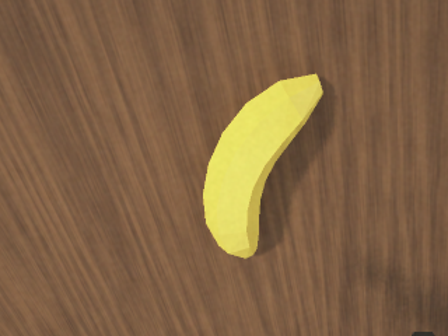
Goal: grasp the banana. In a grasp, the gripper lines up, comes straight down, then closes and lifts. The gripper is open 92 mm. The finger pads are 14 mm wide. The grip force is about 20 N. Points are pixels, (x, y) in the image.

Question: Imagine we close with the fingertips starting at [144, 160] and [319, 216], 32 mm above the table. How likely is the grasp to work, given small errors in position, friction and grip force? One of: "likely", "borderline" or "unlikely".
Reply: unlikely
